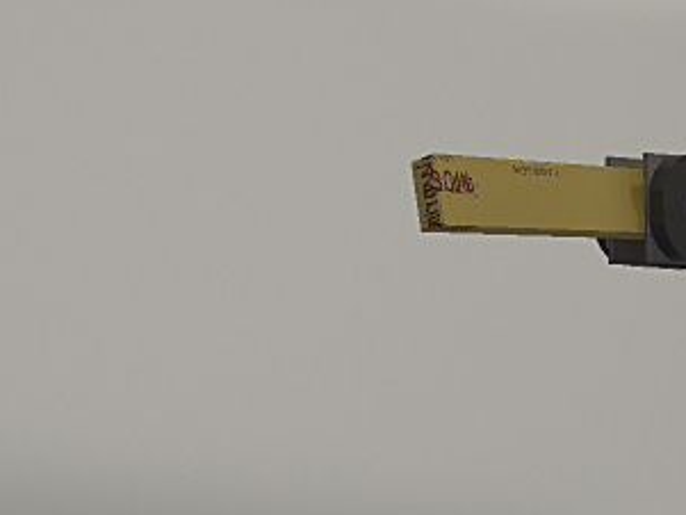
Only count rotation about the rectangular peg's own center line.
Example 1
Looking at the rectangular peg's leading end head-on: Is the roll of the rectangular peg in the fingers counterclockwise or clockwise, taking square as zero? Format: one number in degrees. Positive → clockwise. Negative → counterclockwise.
-9.9

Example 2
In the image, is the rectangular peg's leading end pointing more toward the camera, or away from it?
toward
